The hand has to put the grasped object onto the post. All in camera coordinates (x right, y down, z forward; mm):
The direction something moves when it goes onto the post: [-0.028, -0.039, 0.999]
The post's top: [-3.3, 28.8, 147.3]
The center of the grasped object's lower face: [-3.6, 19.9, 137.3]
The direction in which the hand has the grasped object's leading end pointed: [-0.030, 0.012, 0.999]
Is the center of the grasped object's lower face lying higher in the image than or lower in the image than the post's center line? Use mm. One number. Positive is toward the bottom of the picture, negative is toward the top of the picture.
-9.4
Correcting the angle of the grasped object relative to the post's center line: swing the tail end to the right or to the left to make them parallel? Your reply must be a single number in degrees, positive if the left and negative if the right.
0.1
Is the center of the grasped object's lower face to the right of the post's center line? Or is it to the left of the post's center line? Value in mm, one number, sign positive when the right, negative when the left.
-0.5
